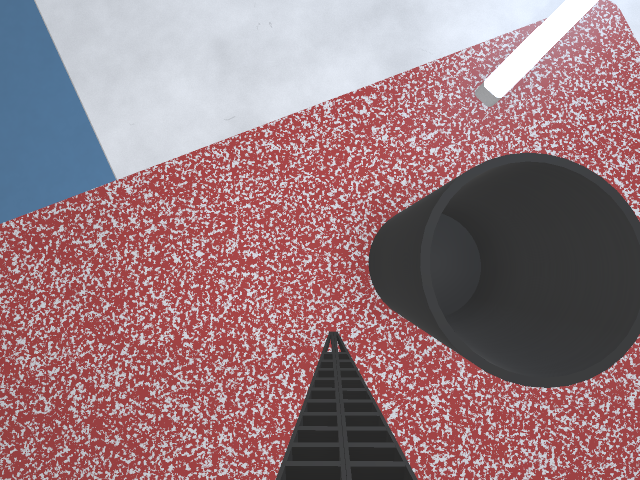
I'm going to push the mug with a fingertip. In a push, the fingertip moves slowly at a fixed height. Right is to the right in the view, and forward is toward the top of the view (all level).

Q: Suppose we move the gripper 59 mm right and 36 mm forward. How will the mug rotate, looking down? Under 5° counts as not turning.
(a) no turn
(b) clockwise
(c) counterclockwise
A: a
